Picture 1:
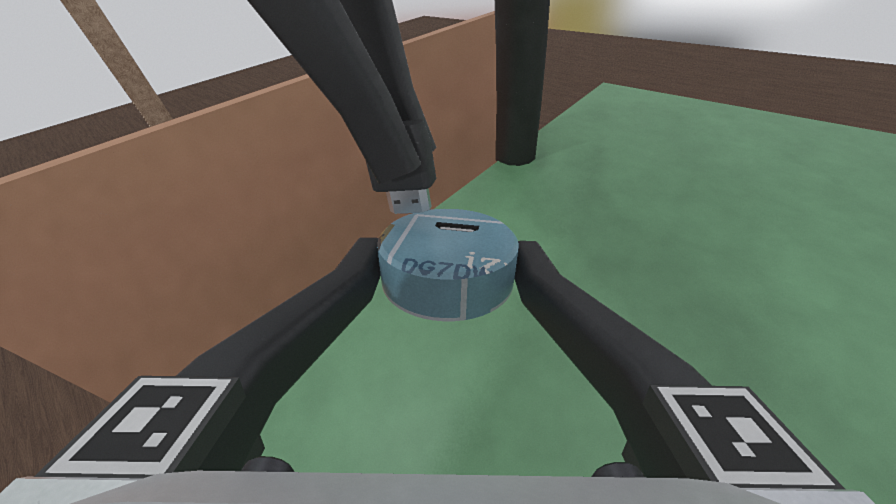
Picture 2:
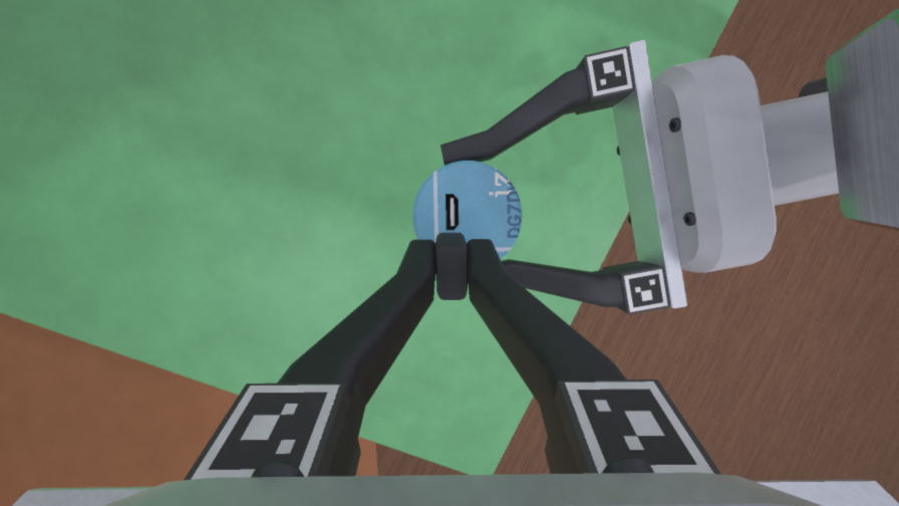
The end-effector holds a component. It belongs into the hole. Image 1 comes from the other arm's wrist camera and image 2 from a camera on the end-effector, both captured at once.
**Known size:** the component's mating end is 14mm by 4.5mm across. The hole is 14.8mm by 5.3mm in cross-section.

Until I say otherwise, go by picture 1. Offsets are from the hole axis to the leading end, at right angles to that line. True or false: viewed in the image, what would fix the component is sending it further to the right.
True

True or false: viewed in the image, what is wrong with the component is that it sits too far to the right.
False

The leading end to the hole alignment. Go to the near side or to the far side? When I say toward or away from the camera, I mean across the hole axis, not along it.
Near side
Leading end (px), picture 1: [410, 210]
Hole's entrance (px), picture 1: [456, 227]
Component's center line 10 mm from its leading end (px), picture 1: [404, 182]
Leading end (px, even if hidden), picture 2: [450, 253]
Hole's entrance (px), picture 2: [452, 212]
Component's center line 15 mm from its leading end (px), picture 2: [451, 262]
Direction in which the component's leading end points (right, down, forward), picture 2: [-0.02, -0.20, 0.98]
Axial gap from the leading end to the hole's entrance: 4 mm
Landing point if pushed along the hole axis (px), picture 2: [450, 252]
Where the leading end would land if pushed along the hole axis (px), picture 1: [410, 221]
